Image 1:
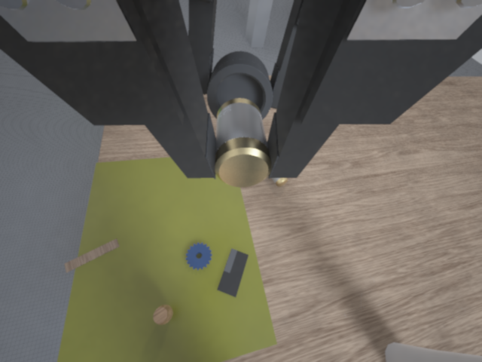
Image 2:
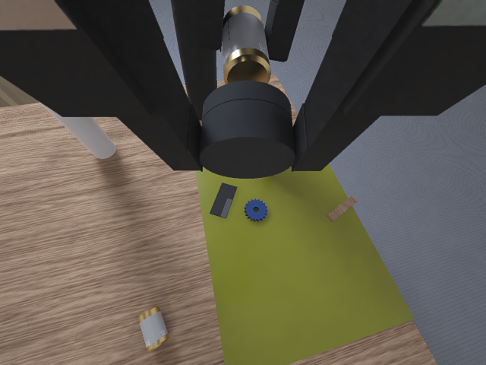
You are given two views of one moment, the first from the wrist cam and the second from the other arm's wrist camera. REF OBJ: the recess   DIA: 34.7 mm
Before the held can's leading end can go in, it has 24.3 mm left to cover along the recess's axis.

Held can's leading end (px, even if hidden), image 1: (238, 117)
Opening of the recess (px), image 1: (239, 100)
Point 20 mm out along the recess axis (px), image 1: (239, 114)
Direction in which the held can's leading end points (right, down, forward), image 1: [-0.06, -0.77, 0.64]
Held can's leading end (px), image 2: (247, 79)
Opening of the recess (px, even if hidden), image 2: (246, 114)
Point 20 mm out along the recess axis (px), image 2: (246, 85)
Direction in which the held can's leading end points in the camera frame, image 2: [0.07, 0.93, -0.37]
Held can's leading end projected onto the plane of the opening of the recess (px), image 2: (247, 114)
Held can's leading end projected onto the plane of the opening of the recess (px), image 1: (239, 99)

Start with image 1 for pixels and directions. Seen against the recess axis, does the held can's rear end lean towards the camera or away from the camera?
Away

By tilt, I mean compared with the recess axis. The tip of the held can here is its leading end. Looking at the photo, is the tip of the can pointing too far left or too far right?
It's pointing too far left.
